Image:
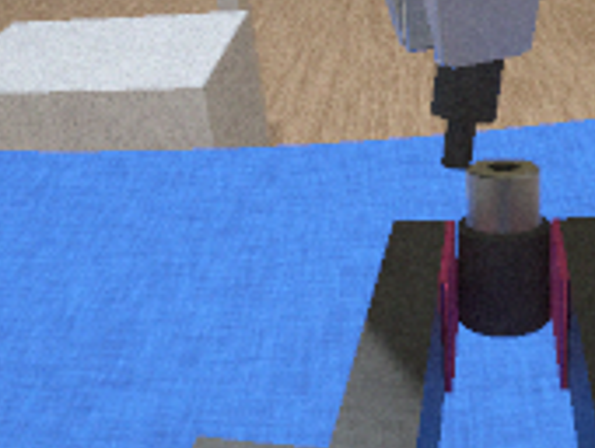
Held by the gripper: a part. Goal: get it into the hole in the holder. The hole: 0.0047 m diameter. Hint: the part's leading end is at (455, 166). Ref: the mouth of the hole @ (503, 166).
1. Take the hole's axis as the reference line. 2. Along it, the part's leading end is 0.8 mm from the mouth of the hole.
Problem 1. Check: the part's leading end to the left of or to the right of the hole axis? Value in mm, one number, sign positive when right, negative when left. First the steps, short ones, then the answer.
Tip at (455, 166), hole at (503, 166)
Gap along the axis ≈ 0.8 mm
Pushed straight in, it lands at (455, 172)
Its miss has a component of 48.0 px left
Scale that way ≈ 7.22 px/mm
Offset = 48.0 / 7.22 = 6.6 mm
Answer: -6.6
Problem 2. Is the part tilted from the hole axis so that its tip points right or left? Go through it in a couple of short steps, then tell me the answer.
Tip at (455, 166)
10 mm back along its center line: (465, 96)
If it were straight, that would be at (454, 96)
The difference has a component of 10.6 px right
At about 7.37 px/mm, that's 10.6 / 7.37 = 1.4 mm
Its tail end leans asin(1.4 / 10) = 8° that way, so its tip points left
Answer: left
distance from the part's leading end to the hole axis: 7.2 mm
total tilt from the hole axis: 8°
